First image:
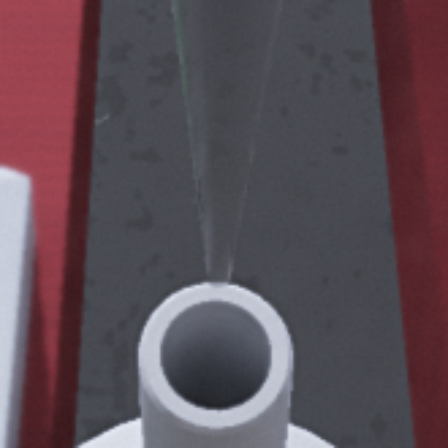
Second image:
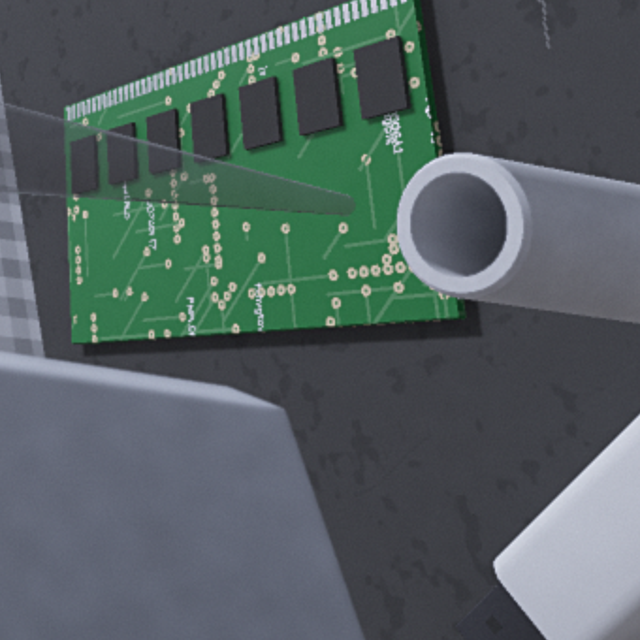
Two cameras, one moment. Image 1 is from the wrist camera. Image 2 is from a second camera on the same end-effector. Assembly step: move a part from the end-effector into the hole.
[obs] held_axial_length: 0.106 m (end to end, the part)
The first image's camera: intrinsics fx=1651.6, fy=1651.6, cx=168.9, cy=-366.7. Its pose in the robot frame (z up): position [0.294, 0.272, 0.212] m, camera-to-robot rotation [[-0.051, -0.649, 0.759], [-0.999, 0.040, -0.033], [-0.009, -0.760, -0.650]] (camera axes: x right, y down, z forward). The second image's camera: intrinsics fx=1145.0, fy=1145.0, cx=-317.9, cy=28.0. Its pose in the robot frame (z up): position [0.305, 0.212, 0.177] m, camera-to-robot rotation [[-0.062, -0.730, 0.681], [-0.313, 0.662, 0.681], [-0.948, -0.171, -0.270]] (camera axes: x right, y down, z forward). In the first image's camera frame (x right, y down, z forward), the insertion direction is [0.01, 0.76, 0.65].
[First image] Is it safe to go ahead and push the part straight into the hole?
Yes. It's lined up and straight, so slide it straight in.
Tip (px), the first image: [218, 277]
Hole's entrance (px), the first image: [215, 354]
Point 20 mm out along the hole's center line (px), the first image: [218, 213]
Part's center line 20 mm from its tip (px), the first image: [223, 117]
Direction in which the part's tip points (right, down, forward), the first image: [0.01, 0.76, 0.65]
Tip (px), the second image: [346, 205]
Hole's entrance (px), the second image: [456, 224]
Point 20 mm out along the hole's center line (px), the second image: [256, 191]
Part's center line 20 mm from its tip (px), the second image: [132, 169]
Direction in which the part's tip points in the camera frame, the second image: [0.95, 0.17, 0.27]
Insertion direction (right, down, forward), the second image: [0.95, 0.17, 0.27]
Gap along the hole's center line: 11.4 mm
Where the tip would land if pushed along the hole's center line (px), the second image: [457, 223]
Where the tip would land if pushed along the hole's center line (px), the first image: [217, 354]
